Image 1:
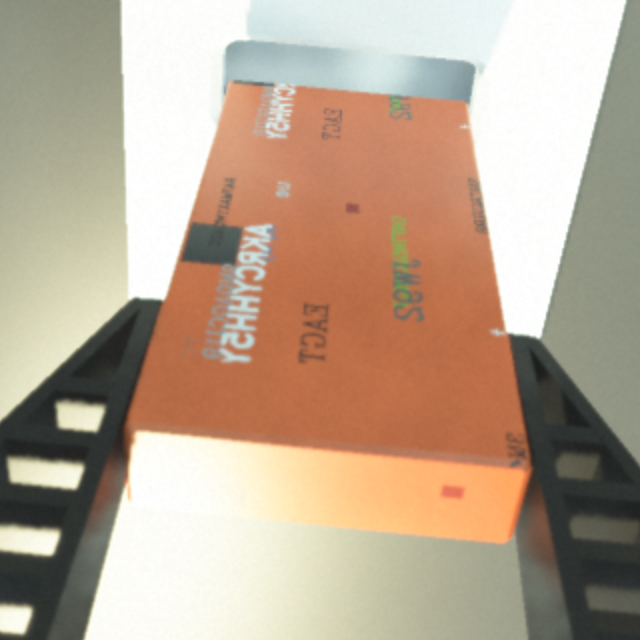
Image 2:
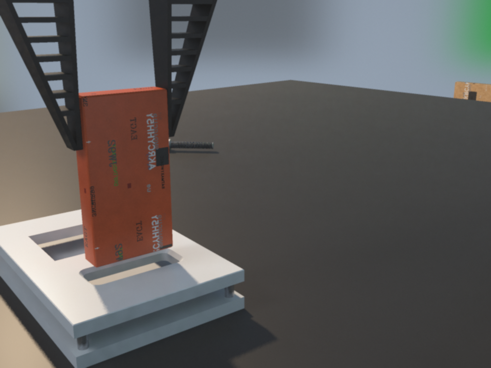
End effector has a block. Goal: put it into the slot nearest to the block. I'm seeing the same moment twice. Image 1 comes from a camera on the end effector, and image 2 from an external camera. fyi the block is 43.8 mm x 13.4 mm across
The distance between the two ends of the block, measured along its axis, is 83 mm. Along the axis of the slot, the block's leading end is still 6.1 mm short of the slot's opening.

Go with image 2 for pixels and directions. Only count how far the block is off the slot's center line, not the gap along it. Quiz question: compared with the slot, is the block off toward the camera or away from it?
Away from it
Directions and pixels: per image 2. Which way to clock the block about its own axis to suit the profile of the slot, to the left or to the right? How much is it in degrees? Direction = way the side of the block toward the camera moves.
0°
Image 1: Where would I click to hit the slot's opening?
(347, 97)
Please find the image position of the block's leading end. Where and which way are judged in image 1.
(345, 120)
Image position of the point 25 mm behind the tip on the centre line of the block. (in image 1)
(341, 195)
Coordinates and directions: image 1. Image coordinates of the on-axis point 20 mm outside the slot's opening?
(344, 151)
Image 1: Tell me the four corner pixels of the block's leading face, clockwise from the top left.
(233, 81), (464, 103), (455, 158), (230, 137)
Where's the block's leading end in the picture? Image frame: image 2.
(130, 253)
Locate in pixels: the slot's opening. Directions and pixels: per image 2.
(132, 265)
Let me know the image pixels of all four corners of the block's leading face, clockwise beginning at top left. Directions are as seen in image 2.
(86, 259), (160, 240), (171, 247), (96, 267)
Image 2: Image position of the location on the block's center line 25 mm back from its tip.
(127, 207)
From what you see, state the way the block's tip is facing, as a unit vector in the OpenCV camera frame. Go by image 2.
[0.00, 0.96, 0.29]
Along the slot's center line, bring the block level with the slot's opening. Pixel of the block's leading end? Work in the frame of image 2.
(131, 264)
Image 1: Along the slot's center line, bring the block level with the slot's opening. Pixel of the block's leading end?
(346, 105)
